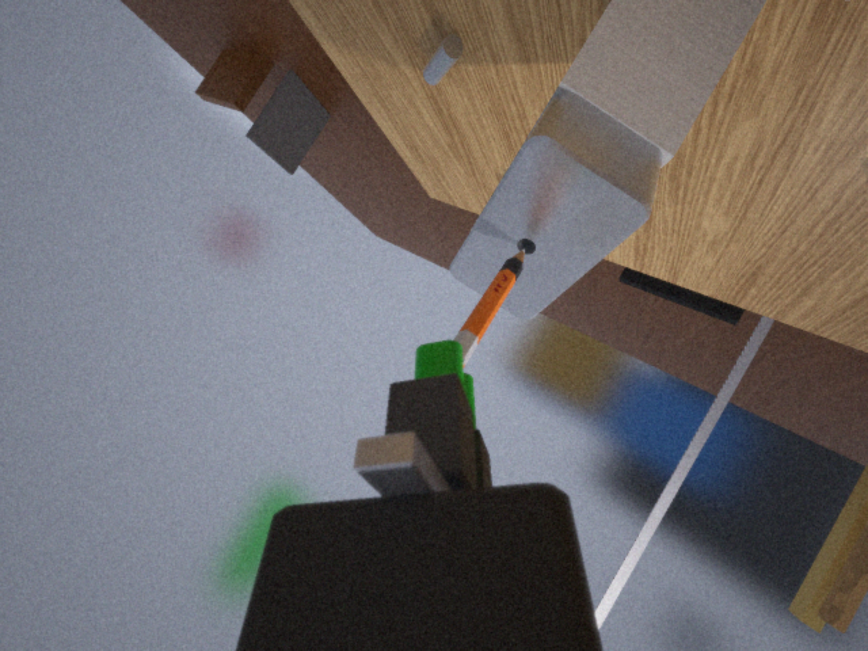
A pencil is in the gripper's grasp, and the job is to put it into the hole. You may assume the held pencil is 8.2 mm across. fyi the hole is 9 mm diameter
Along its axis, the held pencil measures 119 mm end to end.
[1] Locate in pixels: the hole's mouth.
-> (526, 246)
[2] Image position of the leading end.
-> (524, 249)
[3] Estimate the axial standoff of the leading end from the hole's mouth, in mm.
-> 2.5 mm
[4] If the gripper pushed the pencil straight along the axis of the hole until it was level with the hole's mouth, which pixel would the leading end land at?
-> (525, 246)
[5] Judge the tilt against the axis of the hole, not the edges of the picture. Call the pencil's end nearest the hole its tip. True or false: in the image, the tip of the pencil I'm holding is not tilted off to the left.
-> True
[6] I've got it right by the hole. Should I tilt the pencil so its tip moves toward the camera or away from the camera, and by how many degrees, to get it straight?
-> Tip toward the camera, 6°
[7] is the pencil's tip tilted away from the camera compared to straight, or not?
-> yes
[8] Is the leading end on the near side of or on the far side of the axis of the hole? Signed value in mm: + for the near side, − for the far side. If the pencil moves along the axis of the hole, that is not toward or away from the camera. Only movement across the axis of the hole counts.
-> 0.1
